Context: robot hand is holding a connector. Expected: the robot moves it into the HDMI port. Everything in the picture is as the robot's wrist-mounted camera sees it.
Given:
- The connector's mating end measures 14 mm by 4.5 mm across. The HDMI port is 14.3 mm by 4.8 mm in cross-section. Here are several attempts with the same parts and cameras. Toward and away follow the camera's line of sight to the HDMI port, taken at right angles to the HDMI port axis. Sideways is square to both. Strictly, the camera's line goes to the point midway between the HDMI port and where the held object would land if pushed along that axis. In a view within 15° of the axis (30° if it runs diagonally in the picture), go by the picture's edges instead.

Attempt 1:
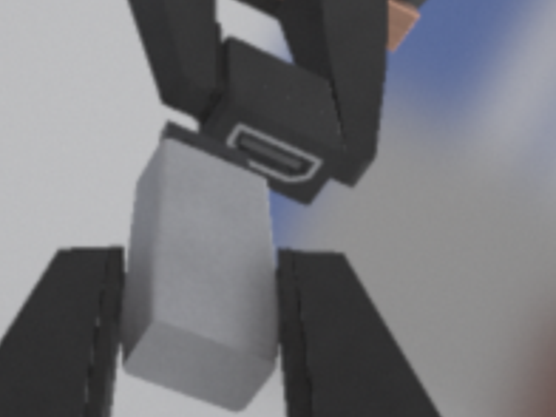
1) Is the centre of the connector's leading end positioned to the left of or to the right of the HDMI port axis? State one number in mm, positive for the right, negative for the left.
-11
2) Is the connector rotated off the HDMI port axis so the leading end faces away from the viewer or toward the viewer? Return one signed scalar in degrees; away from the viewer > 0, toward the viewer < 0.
0
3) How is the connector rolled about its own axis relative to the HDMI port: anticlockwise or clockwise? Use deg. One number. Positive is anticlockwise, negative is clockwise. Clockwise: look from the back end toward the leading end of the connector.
1
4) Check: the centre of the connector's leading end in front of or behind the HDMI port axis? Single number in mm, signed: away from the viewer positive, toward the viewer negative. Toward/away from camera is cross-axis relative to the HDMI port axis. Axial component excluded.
-7
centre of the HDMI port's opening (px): (271, 156)
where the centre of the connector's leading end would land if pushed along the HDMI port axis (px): (202, 121)

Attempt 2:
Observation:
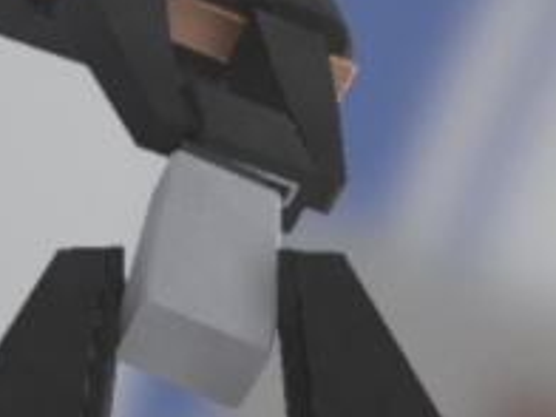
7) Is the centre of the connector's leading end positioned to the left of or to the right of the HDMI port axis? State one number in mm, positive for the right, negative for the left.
-4
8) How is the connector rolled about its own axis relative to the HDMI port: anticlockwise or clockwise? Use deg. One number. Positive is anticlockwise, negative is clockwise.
1
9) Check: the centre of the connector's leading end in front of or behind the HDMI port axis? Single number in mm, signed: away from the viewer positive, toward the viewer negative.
-9
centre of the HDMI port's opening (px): (249, 185)
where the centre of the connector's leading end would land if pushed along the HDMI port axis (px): (212, 146)

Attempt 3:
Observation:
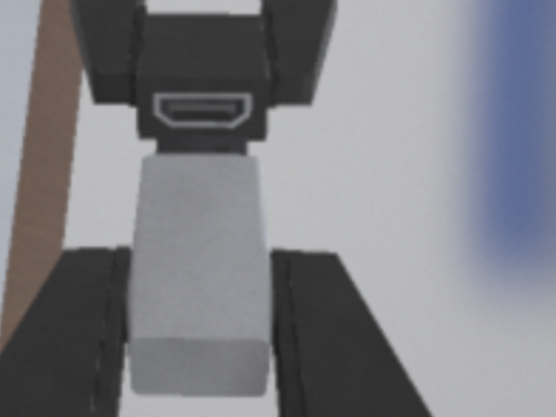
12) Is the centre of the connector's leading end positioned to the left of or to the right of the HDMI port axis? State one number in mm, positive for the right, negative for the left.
0
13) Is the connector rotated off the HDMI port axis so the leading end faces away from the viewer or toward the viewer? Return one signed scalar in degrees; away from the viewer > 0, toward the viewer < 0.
0
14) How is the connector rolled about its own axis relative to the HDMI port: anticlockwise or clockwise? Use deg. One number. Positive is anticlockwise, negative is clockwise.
0
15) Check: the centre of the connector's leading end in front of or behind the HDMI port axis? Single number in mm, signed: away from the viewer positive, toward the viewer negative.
0
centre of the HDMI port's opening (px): (202, 110)
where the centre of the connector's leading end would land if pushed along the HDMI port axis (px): (202, 110)

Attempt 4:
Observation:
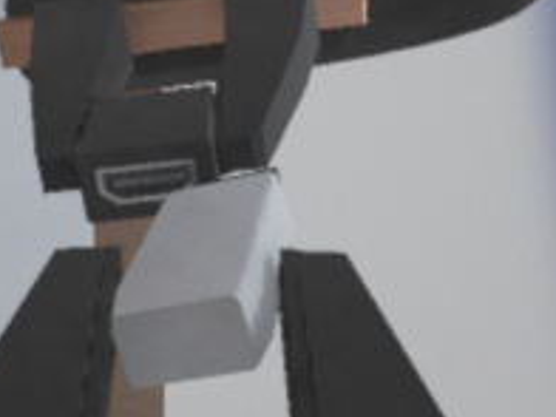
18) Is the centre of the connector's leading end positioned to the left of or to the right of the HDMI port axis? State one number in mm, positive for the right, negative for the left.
14
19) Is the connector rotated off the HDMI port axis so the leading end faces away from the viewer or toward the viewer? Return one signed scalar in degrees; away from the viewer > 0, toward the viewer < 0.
4
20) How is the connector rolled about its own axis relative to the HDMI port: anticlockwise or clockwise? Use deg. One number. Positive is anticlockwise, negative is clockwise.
9
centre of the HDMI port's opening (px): (147, 182)
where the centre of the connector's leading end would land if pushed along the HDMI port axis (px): (238, 184)

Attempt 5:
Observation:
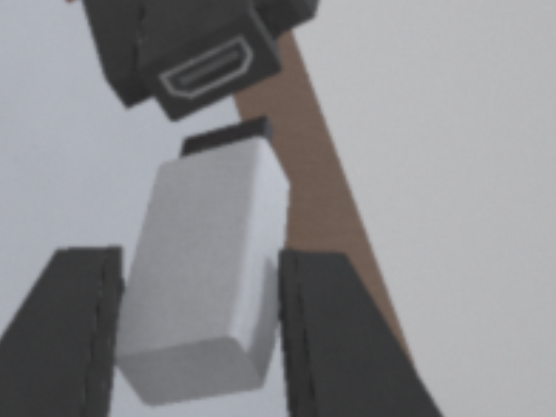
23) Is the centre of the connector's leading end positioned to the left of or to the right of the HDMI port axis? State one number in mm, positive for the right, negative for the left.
3
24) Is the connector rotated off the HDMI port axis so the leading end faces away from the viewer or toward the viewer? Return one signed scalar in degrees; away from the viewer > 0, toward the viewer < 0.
-4
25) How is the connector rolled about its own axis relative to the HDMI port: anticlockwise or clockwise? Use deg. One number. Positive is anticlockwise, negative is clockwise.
-5
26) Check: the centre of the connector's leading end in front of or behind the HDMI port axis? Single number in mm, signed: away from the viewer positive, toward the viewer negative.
2
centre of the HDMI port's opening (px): (209, 70)
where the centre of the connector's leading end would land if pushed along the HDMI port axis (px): (228, 82)

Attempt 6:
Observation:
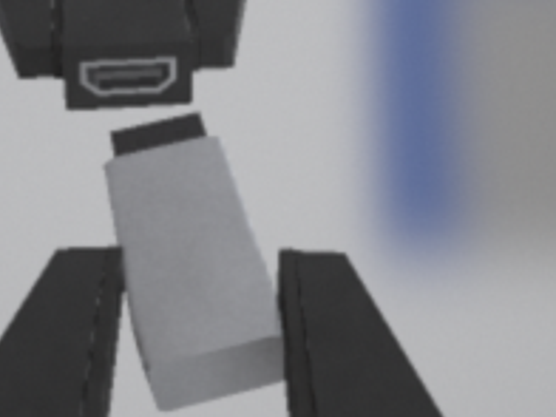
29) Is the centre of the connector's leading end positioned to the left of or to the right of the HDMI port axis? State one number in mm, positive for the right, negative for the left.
3
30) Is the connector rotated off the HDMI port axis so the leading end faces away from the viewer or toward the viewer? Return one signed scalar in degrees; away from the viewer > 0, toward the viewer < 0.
-7
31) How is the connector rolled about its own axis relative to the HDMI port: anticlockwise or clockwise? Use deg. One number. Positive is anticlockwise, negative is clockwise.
8
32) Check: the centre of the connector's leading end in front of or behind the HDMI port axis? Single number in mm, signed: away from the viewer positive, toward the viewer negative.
1
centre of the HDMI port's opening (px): (128, 76)
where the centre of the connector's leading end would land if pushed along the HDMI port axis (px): (149, 77)

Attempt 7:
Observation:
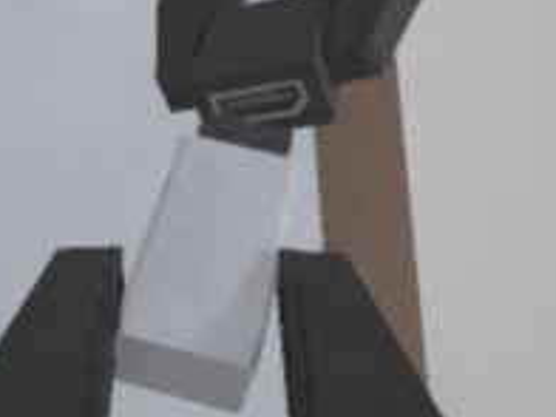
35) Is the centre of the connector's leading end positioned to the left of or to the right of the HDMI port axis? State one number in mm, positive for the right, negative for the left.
-1
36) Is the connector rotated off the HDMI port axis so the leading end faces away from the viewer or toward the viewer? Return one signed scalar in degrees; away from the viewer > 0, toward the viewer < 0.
-2
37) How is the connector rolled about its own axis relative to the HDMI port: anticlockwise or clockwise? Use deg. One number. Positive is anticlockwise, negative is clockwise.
-27
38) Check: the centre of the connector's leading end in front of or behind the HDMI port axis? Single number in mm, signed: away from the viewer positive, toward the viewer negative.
-2
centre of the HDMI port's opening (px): (259, 103)
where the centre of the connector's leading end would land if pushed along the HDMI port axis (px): (257, 94)

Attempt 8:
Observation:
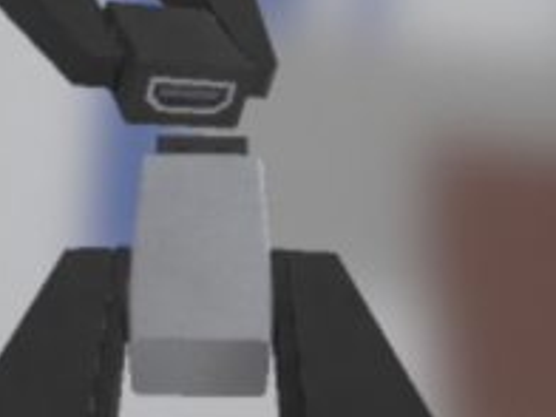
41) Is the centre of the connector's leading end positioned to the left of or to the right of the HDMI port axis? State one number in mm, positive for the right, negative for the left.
-3
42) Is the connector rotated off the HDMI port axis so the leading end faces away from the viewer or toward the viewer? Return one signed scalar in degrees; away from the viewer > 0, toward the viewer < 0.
10
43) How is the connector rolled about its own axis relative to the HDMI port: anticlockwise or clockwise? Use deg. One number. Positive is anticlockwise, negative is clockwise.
15
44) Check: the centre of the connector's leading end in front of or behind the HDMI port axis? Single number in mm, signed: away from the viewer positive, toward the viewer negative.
-3
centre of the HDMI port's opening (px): (190, 96)
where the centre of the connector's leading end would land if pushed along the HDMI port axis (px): (169, 89)
